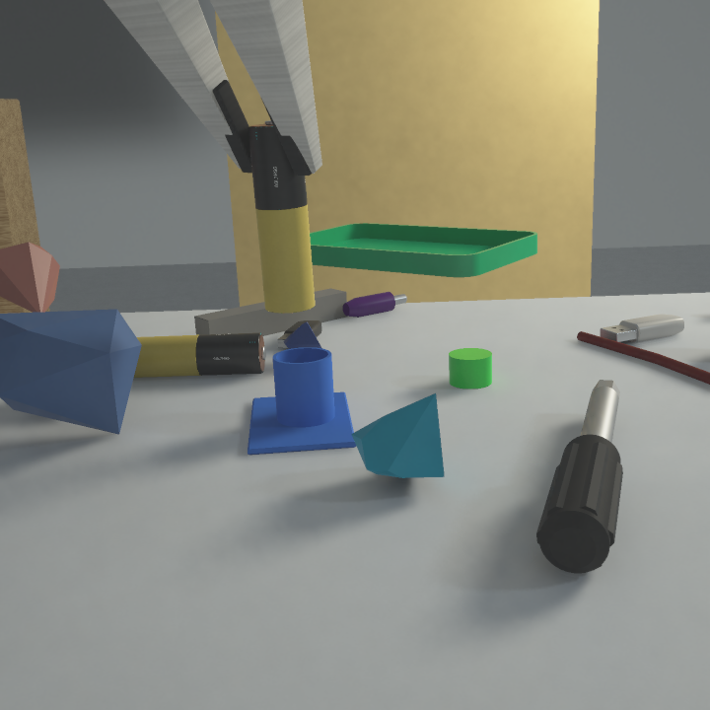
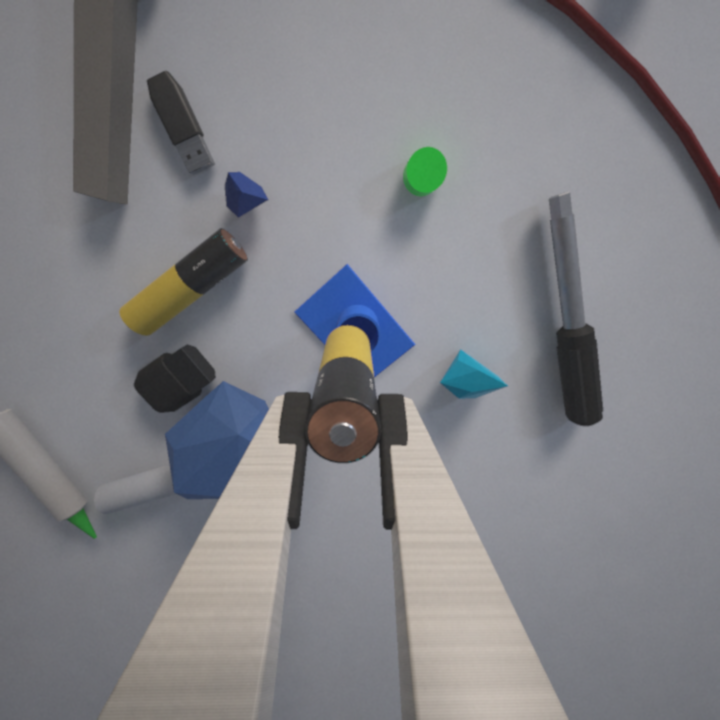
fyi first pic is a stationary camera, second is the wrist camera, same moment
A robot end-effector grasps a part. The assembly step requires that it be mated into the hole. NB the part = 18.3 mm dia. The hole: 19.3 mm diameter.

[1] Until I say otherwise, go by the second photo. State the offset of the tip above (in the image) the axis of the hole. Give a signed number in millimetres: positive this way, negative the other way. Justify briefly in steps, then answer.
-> Tip at (347, 346), hole at (358, 336)
Gap along the axis ≈ 17.7 mm
Pushed straight in, it lands at (348, 336)
Its miss has a component of 0.4 px up in the image
Scale that way ≈ 2.09 px/mm
Offset = 0.4 / 2.09 = 0.2 mm
So: 0.2
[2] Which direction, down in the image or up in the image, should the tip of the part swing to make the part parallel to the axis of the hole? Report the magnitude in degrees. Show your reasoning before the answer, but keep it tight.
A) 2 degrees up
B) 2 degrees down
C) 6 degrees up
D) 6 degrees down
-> Tip at (347, 346)
50 mm back along its center line: (344, 403)
If it were straight, that would be at (343, 397)
The difference has a component of 6.0 px down in the image
At about 3.29 px/mm, that's 6.0 / 3.29 = 1.8 mm
Its back end leans asin(1.8 / 50) = 2° that way, so its tip points up in the image
So: B
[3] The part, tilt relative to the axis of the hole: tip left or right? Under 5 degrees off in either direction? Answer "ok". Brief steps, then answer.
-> Tip at (347, 346)
50 mm back along its center line: (344, 403)
If it were straight, that would be at (343, 397)
The difference has a component of 1.4 px right
At about 3.61 px/mm, that's 1.4 / 3.61 = 0.4 mm
Its back end leans asin(0.4 / 50) = 0° that way
So: ok
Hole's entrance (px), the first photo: (302, 355)
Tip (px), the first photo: (290, 307)
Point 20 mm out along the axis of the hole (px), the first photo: (298, 302)
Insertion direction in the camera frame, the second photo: [-0.01, -0.32, 0.95]
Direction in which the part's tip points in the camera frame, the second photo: [-0.02, -0.35, 0.94]
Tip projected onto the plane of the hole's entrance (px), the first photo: (293, 353)
